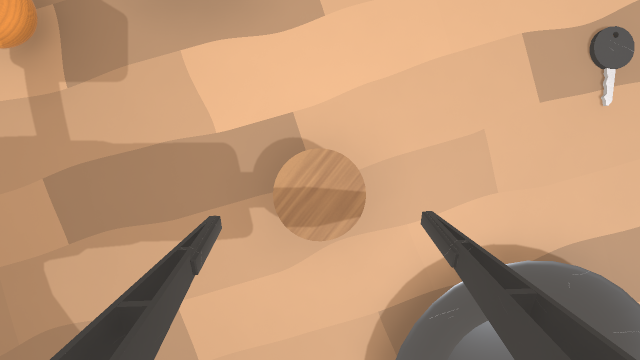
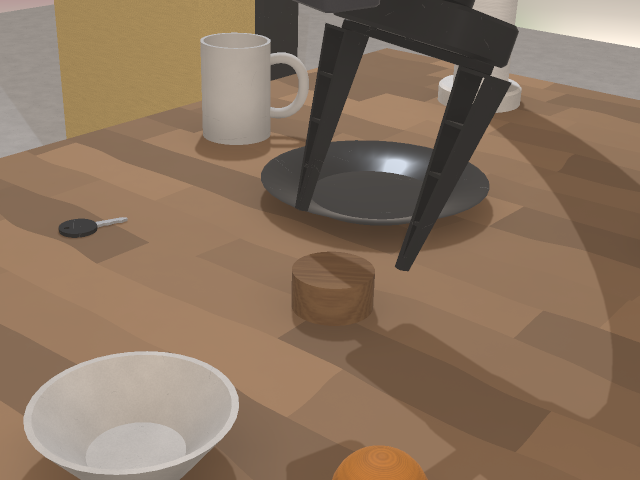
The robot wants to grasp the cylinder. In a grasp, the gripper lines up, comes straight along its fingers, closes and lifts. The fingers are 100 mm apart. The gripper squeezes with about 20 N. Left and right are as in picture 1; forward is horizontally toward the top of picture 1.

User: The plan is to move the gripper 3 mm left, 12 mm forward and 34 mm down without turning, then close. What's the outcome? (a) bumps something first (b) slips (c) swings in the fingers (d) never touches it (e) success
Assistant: e

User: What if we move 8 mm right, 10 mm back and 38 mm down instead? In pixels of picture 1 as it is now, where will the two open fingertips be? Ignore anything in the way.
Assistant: [252, 227] and [410, 223]

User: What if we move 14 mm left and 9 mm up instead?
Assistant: [185, 225] and [399, 220]

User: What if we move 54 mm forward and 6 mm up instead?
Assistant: [217, 109] and [426, 108]

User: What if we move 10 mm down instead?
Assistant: [227, 218] and [413, 214]

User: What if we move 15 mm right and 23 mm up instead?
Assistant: [241, 230] and [474, 225]

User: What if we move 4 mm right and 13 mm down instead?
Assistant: [236, 218] and [419, 214]
